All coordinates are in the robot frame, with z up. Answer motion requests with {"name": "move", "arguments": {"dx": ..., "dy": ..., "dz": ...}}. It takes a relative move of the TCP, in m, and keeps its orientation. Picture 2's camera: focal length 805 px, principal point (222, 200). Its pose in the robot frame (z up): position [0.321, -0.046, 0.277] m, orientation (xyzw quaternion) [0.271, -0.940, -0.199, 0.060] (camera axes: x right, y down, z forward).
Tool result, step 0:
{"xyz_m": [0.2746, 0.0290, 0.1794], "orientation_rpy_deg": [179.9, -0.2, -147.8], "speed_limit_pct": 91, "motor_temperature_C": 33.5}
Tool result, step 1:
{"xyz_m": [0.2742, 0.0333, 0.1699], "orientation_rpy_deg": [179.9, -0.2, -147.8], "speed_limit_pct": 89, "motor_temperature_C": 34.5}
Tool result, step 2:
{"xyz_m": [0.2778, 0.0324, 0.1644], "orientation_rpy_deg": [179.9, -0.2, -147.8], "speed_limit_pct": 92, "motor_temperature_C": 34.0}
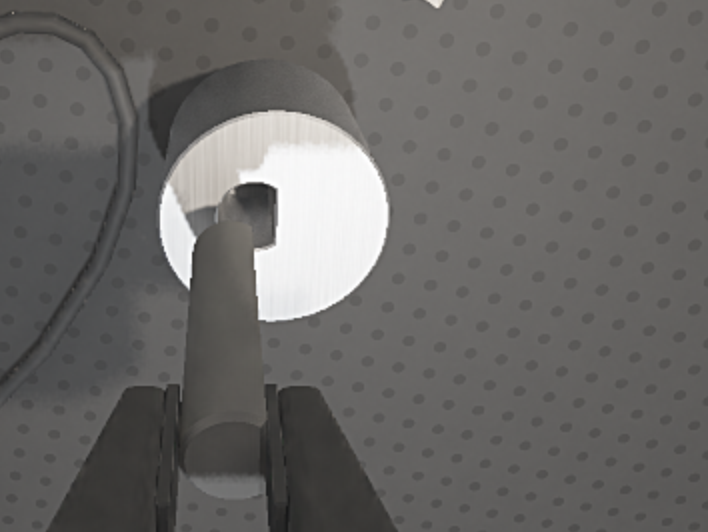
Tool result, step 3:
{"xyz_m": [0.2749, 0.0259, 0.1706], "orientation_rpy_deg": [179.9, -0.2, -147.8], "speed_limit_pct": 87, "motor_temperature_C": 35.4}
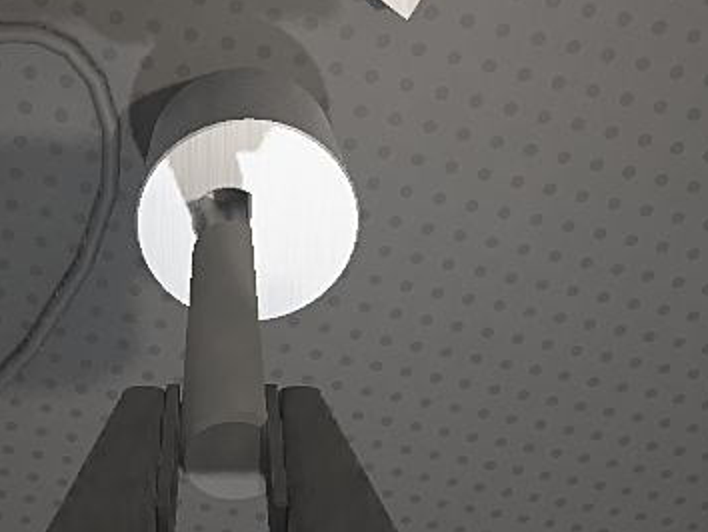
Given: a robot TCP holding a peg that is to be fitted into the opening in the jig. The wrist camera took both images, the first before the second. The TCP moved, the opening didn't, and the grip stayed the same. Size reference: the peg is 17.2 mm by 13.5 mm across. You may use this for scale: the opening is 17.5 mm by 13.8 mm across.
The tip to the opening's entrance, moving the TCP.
{"name": "move", "arguments": {"dx": 0.0001, "dy": 0.0001, "dz": -0.0169}}
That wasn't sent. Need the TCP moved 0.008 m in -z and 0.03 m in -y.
{"name": "move", "arguments": {"dx": 0.0000, "dy": -0.0300, "dz": -0.0080}}
